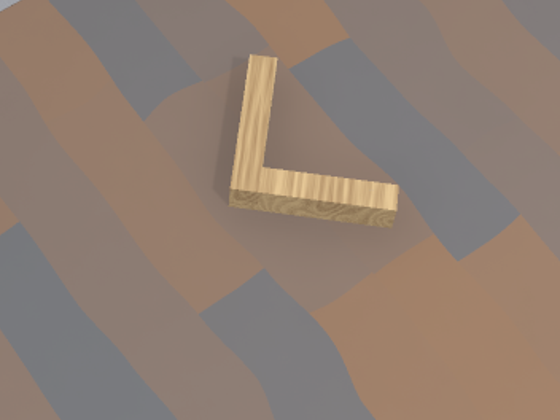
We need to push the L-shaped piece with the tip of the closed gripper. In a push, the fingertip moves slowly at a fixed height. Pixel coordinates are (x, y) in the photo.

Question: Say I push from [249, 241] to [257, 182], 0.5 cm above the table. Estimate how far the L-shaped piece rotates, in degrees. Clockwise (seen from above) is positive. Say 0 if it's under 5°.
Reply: 20

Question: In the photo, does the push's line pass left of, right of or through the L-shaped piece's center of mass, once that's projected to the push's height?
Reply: Left of it

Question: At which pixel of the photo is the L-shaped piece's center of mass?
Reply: [286, 161]

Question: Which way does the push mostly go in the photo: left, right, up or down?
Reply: up
